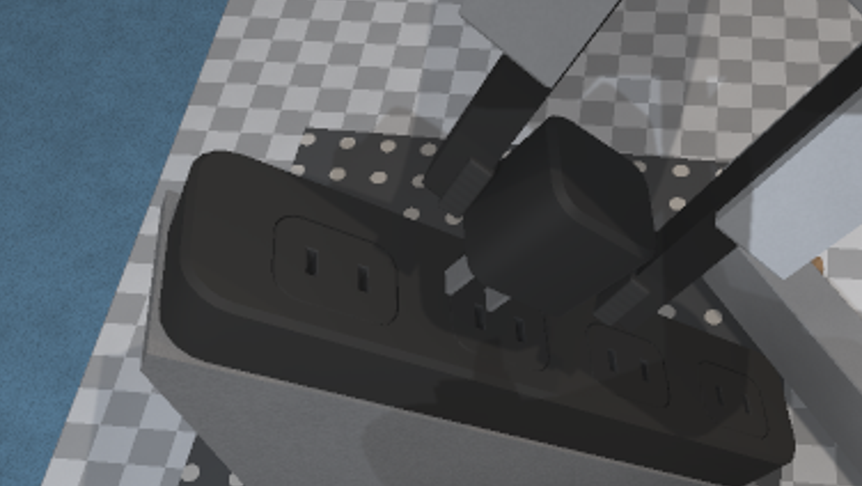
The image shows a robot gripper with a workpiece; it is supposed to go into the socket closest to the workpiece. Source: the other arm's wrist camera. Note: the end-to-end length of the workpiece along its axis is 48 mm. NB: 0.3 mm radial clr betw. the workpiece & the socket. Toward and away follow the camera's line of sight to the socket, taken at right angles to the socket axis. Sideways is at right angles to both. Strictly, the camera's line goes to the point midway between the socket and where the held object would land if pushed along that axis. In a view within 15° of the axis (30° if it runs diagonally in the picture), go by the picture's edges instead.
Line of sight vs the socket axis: 48 degrees
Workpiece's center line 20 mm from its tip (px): (520, 252)

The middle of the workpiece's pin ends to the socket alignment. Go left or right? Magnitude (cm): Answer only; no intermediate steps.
Right, 1.14 cm
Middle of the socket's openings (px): (500, 323)

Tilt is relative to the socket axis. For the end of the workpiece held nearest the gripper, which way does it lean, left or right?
right

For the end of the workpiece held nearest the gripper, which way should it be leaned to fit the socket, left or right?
left

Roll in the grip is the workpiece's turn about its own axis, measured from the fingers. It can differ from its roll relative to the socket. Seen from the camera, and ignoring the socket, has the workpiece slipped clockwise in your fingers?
No
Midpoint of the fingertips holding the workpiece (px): (534, 249)

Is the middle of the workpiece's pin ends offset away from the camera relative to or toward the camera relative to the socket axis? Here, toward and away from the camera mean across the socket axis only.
Toward
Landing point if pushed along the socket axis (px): (454, 307)
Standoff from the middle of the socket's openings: 0.67 cm
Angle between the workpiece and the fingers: 9 degrees
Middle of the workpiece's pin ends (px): (467, 292)
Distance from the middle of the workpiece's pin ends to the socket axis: 1.39 cm
